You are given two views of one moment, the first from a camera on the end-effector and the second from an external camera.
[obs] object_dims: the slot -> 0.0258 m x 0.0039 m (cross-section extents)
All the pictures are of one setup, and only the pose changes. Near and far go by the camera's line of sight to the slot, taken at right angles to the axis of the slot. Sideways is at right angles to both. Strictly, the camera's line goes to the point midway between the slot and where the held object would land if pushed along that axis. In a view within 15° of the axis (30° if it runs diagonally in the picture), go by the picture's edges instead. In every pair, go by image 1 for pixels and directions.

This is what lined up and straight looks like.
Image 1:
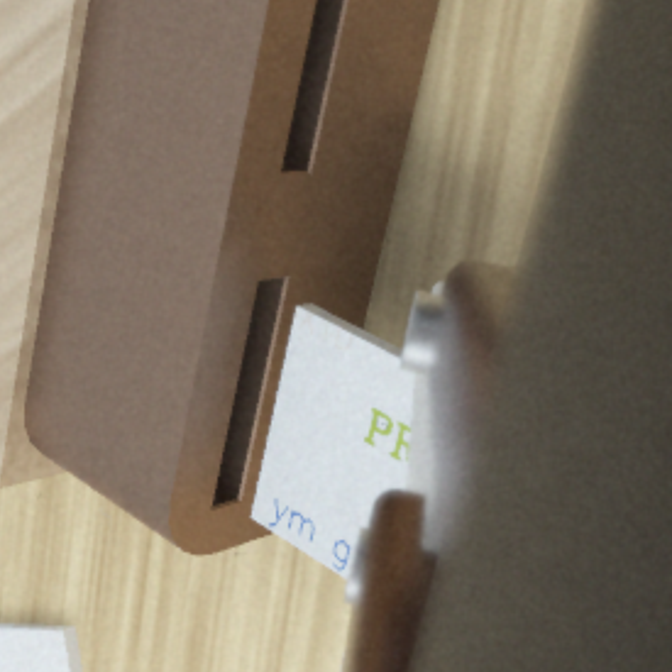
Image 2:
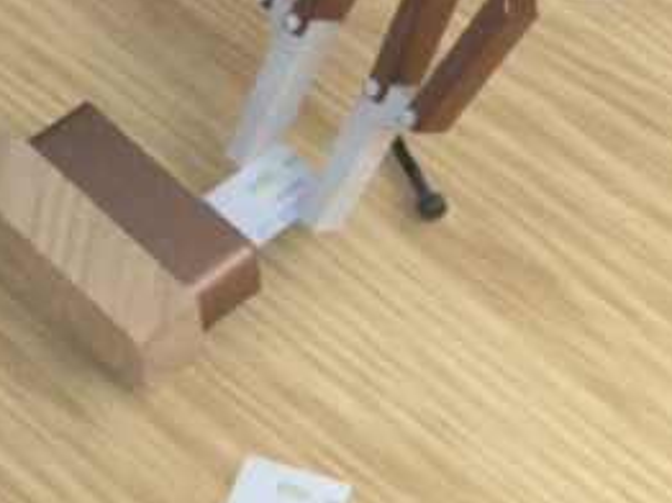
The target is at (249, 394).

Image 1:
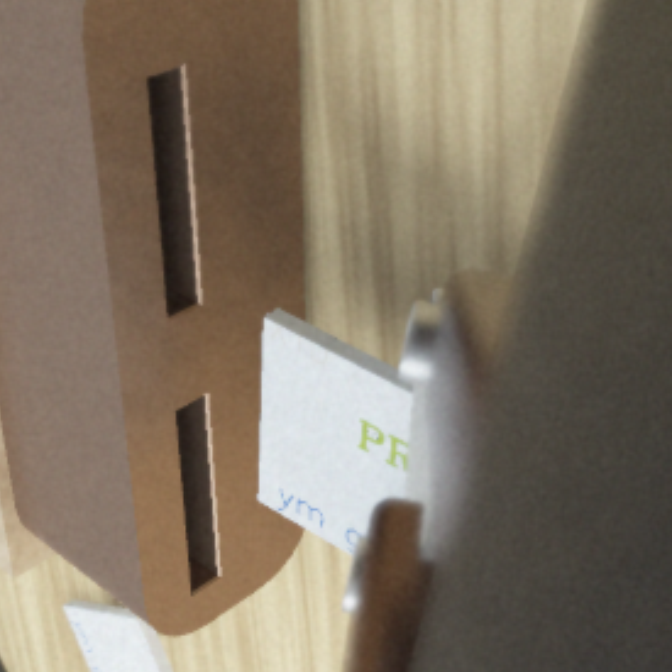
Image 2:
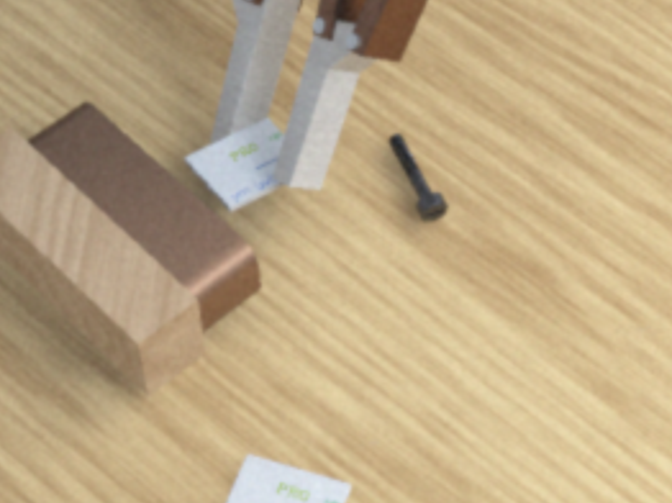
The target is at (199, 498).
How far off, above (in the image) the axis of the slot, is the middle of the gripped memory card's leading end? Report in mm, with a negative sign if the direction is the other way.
11.7

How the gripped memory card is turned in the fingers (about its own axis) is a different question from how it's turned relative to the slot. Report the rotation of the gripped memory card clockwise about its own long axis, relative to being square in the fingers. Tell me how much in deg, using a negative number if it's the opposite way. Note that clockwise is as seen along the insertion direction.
-19
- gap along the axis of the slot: 9.9 mm

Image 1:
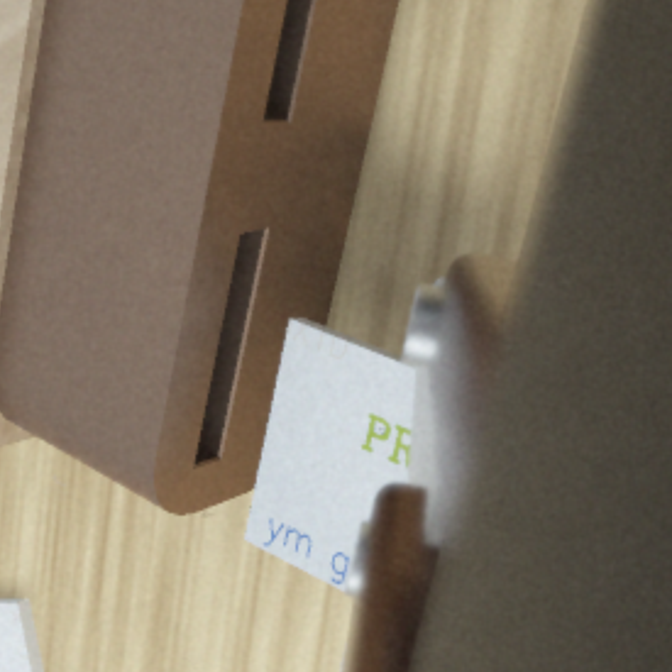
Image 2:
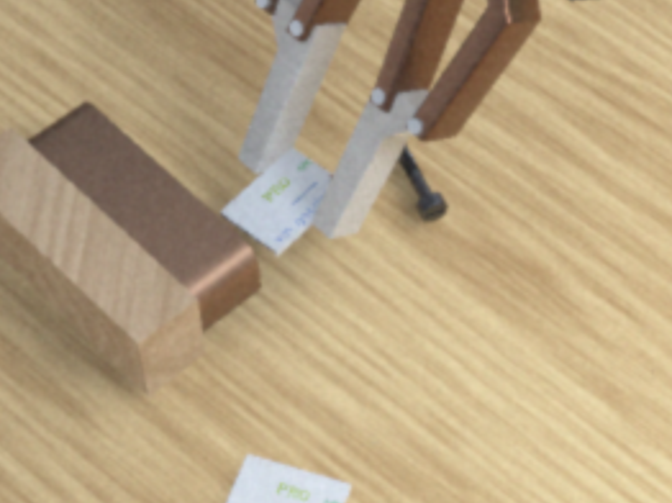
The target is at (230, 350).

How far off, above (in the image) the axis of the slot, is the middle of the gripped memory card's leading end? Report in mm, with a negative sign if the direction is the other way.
-5.3

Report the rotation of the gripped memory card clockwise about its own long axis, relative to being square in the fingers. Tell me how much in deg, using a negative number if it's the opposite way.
5
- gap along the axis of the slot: 6.5 mm

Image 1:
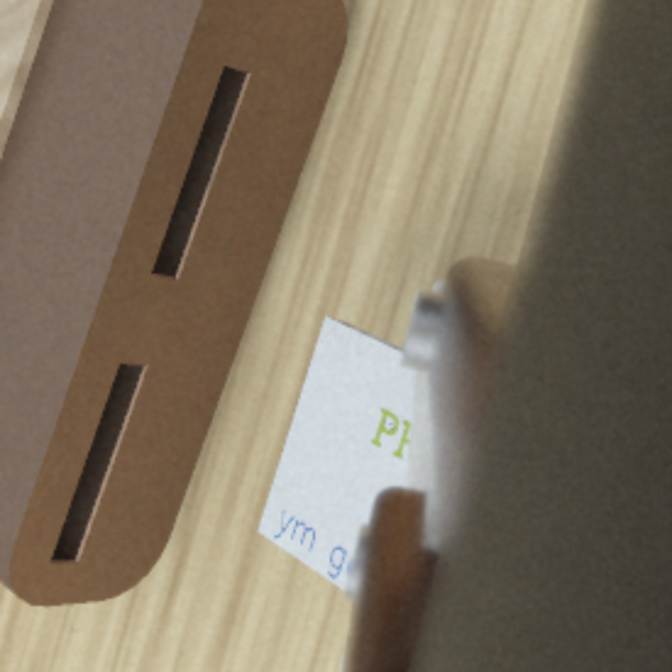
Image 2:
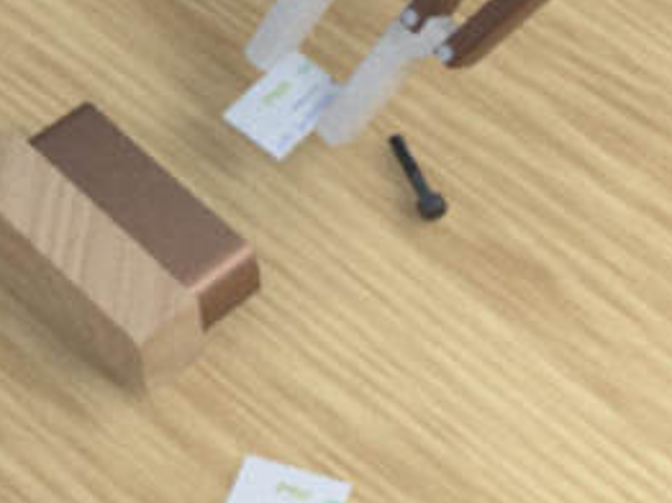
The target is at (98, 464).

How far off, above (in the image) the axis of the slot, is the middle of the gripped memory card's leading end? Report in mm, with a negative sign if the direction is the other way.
15.6

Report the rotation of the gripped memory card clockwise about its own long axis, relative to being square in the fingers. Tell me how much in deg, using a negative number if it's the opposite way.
11
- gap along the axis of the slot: 29.0 mm

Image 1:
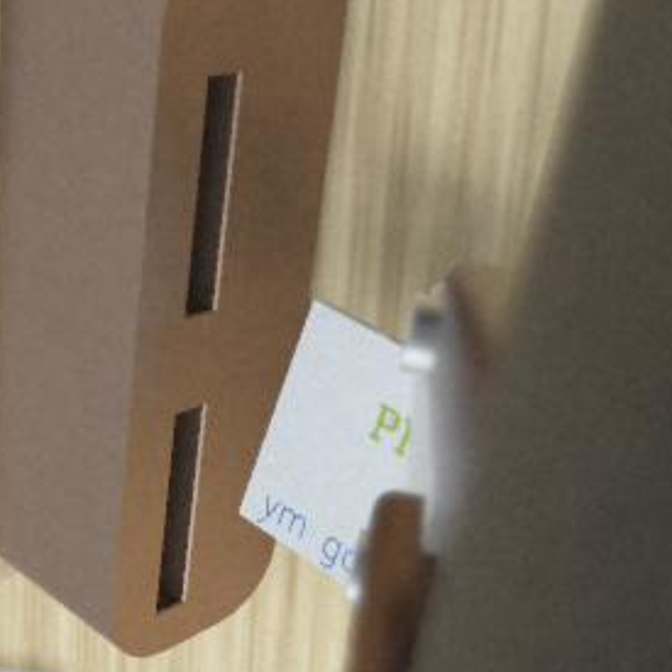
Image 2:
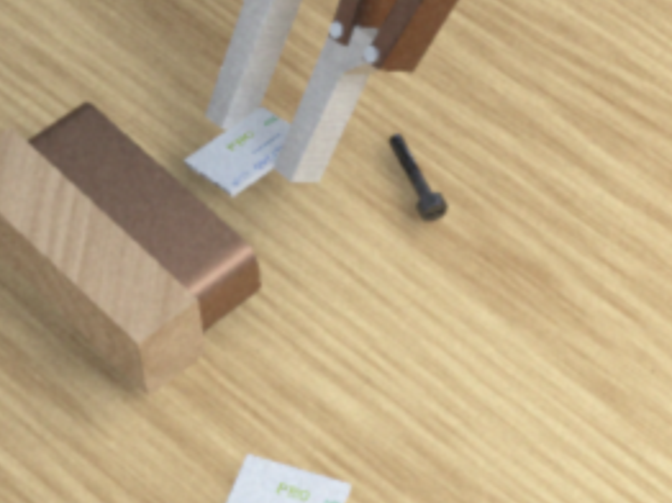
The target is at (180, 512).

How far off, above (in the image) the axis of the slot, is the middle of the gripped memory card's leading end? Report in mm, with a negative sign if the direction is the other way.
15.0

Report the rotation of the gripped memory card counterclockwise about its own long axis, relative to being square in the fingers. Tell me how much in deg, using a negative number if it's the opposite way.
-9
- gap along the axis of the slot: 11.5 mm

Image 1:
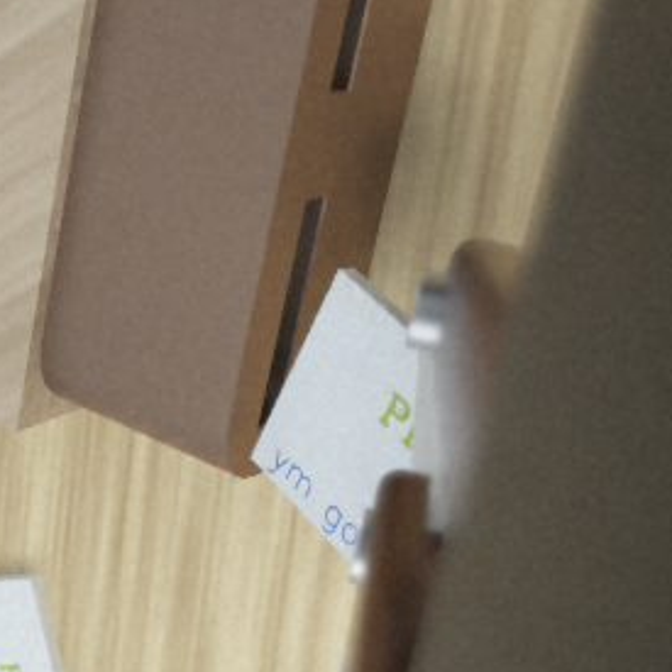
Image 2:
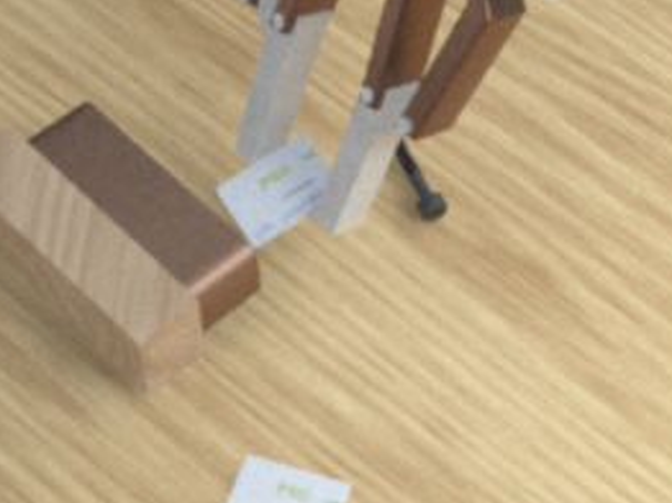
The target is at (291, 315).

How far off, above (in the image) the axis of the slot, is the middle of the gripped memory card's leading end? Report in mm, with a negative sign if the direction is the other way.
-4.4

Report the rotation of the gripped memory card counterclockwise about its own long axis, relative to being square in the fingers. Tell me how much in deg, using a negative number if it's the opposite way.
-2
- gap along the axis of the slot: 4.5 mm
